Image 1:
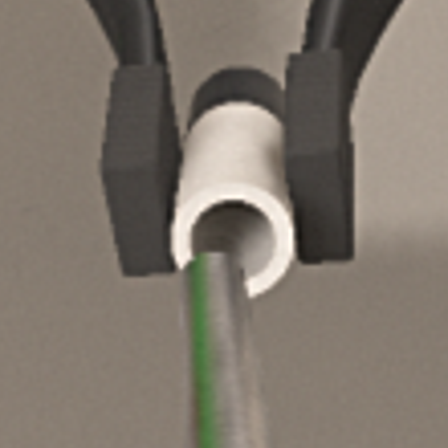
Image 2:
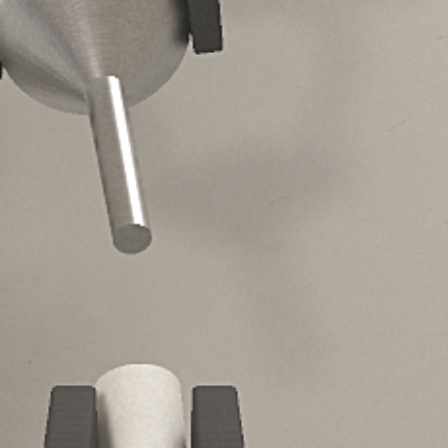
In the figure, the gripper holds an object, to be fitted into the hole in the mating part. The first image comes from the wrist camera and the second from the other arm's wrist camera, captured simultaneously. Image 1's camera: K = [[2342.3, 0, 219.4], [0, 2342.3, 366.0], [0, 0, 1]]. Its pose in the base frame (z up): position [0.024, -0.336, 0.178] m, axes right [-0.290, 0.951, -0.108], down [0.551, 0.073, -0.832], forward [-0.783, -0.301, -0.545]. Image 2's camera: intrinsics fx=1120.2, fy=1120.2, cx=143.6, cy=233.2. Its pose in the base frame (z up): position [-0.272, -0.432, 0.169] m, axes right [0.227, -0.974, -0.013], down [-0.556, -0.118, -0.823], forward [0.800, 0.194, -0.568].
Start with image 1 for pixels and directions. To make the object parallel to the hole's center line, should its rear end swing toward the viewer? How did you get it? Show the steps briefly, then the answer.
If it were straight, the object would be seen about 19° from end-on
It's seen about 27° from end-on
Its rear end leans 27 - 19 = 8° away from the viewer, so its tip points toward the viewer
=> Yes
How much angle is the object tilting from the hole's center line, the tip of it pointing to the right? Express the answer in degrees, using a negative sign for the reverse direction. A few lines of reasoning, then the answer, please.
Tip at [212, 281]
20 mm back along its center line: [223, 393]
If it were straight, that would be at [205, 364]
The difference has a component of 20.3 px to the right
At about 12.59 px/mm, that's 20.3 / 12.59 = 1.6 mm
Its rear end leans asin(1.6 / 20) = 5° that way, so its tip points to the left
=> -5
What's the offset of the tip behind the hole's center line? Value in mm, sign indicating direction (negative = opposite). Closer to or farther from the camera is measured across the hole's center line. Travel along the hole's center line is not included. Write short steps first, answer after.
Image 1: tip at [212, 281], hole at [232, 241]
Image 2: tip at [132, 239], hole at [136, 390]
Let g be the gap along the axis, d the offset away from image 1's camera, and s the offset to the right in image 1
s ≈ -1.6 mm
In image 1 it looks 3.6 mm out along the axis: 0.31 g + 0.95 d + 0.01 s = 3.6
In image 2 it looks 22.3 mm out along the axis: 0.82 g - 0.57 d - 0.08 s = 22.3
Solving: g = 24.2 mm, d = -4.1 mm
=> -4.1
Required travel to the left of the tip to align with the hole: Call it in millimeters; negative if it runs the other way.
-1.6
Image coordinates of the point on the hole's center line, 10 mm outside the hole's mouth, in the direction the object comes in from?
[230, 274]
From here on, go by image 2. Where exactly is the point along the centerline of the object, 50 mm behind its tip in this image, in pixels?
[100, 68]
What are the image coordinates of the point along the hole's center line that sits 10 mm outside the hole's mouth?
[132, 332]
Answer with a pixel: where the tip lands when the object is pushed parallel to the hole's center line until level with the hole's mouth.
[143, 370]
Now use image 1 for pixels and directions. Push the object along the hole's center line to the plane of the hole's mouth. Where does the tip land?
[219, 199]
